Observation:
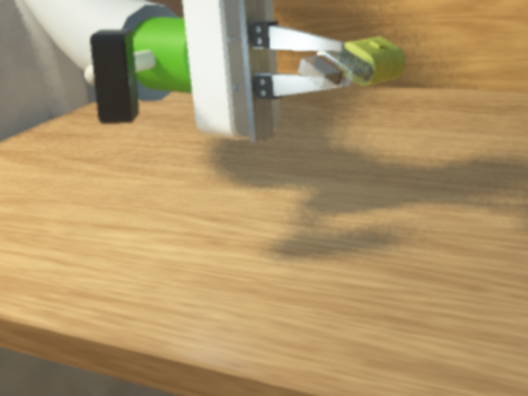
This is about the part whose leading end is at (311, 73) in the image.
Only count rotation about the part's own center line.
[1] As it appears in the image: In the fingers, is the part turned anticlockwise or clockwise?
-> Clockwise
